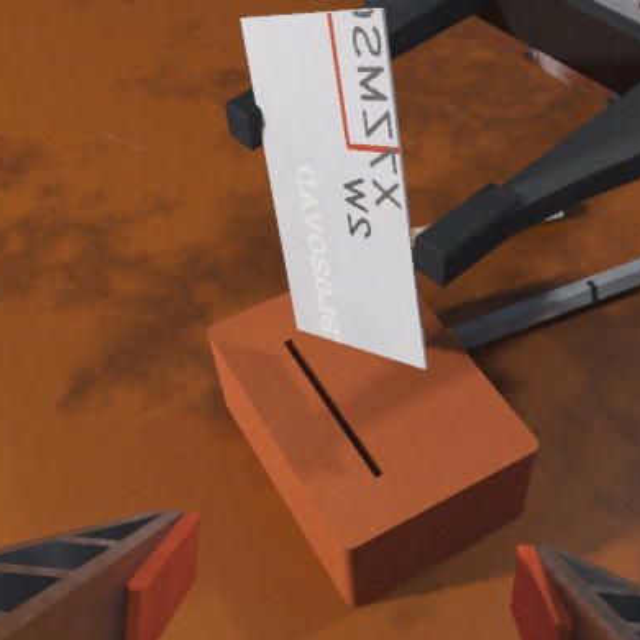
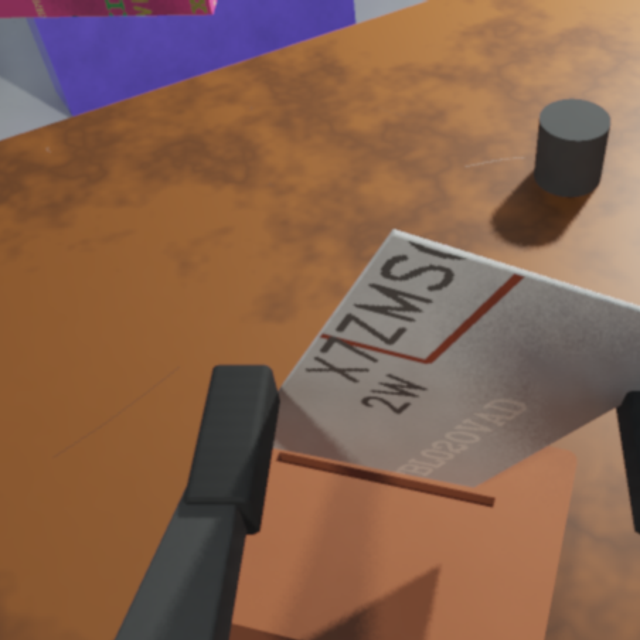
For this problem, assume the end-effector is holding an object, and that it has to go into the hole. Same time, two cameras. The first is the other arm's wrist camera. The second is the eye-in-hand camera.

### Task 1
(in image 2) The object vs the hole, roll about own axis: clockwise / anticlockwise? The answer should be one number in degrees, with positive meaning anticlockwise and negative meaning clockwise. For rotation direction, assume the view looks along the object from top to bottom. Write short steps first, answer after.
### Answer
Across its bottom, its midline runs from [249, 442] to [468, 485]
Matched to the hole, that would run from [257, 415] to [463, 510]
So it's rolled about 14° anticlockwise
Final answer: 14
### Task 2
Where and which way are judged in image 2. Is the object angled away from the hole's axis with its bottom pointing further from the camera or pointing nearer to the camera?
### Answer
Further
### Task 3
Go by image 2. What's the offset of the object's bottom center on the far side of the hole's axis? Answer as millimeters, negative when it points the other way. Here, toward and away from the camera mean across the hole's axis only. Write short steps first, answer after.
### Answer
Image 2: bottom at [364, 464], hole at [383, 479]
Image 1: bottom at [358, 347], hole at [331, 404]
Let g be the gap along the axis, d the offset away from image 2's camera, and s the offset to the right in image 2
s ≈ -4.0 mm
In image 2 it looks 3.7 mm out along the axis: 0.54 g + 0.84 d + 0.01 s = 3.7
In image 1 it looks 14.8 mm out along the axis: 0.58 g - 0.59 d + 0.56 s = 14.8
Solving: g = 20.5 mm, d = -8.7 mm
Final answer: -8.7
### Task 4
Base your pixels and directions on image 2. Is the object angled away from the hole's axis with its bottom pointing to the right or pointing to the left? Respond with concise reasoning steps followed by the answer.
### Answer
Bottom at [364, 464]
50 mm back along its center line: [462, 384]
If it were straight, that would be at [341, 305]
The difference has a component of 108.9 px to the right
At about 5.79 px/mm, that's 108.9 / 5.79 = 18.8 mm
Its top leans asin(18.8 / 50) = 22° that way, so its bottom points to the left
Final answer: Left
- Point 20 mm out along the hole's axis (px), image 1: [327, 362]
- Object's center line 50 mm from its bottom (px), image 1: [329, 166]
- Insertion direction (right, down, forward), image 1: [-0.01, 0.59, 0.81]
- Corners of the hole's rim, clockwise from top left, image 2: [279, 451], [495, 497], [493, 507], [275, 461]
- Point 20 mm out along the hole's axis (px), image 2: [378, 432]
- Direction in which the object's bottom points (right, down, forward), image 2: [-0.42, 0.33, 0.84]
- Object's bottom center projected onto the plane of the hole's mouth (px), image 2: [371, 511]
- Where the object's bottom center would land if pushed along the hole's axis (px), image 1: [360, 391]
